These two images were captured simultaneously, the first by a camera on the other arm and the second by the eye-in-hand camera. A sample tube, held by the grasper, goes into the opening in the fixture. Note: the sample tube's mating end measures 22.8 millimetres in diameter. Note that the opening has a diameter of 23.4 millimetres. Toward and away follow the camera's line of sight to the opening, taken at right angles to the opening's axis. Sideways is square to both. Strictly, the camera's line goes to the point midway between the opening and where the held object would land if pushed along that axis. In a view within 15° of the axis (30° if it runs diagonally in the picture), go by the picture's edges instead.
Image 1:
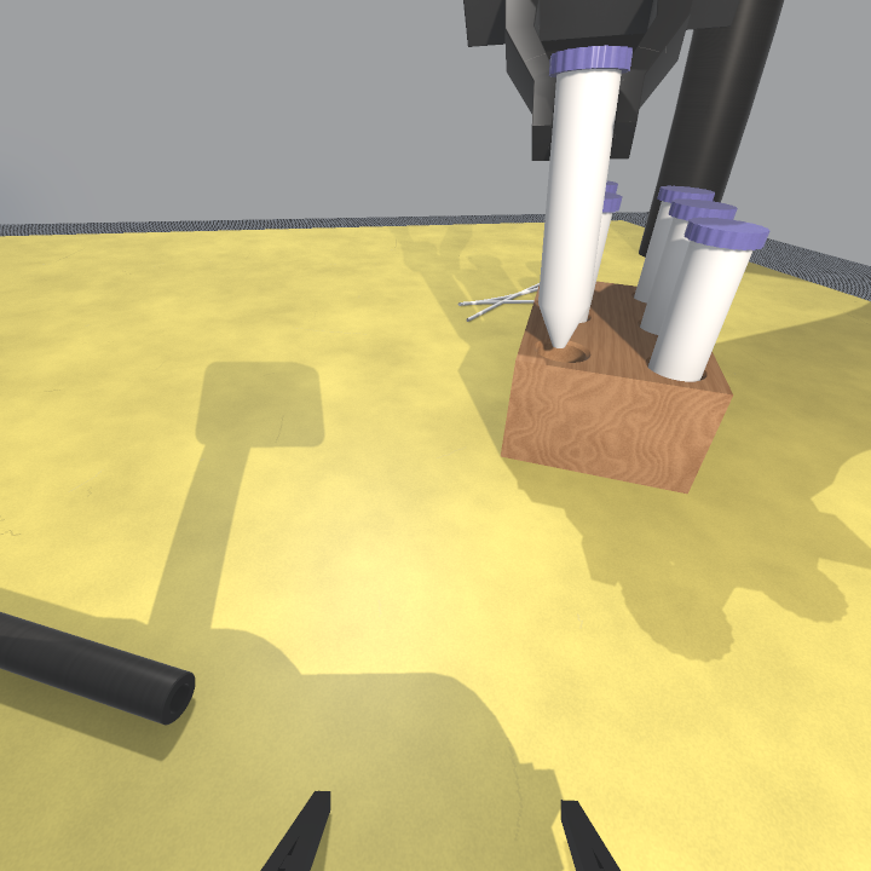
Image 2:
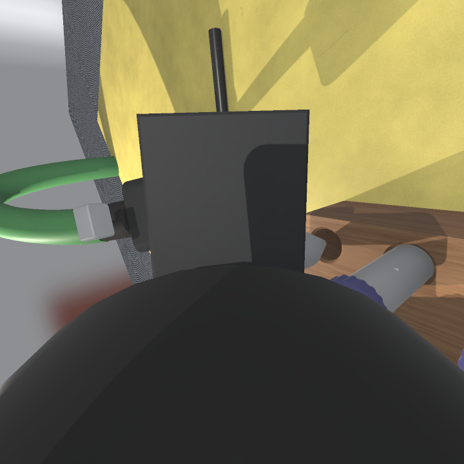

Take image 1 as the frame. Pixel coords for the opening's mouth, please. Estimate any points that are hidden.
(562, 350)
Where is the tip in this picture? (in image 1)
(558, 346)
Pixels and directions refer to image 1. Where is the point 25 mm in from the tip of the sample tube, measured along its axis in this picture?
(564, 293)
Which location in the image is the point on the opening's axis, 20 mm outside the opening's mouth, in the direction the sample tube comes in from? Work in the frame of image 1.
(570, 309)
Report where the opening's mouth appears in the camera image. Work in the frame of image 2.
(325, 245)
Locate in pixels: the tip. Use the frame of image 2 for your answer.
(322, 243)
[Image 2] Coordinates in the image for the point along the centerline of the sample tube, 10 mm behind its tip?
(314, 246)
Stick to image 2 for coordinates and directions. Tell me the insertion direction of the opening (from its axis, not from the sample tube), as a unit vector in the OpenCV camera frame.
[0.79, -0.24, 0.56]
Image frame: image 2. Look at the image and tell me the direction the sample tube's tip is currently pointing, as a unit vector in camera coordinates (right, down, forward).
[0.76, -0.17, 0.63]
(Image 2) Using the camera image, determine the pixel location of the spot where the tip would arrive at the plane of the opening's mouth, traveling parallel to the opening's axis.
(324, 242)
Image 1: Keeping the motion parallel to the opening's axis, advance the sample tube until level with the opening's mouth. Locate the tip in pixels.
(558, 350)
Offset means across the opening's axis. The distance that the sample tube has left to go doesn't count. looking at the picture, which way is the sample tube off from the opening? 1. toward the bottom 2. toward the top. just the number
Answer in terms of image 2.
2
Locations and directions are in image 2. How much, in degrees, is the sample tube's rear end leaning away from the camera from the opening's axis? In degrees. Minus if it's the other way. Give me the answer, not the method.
-5
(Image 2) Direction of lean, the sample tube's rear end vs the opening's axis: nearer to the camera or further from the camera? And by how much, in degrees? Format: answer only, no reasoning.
Nearer, 5°
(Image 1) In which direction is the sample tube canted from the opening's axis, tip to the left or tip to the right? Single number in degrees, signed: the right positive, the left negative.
5
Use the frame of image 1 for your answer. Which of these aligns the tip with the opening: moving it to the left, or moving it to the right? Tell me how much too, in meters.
Right, 0.0019 m
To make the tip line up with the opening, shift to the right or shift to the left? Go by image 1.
Right
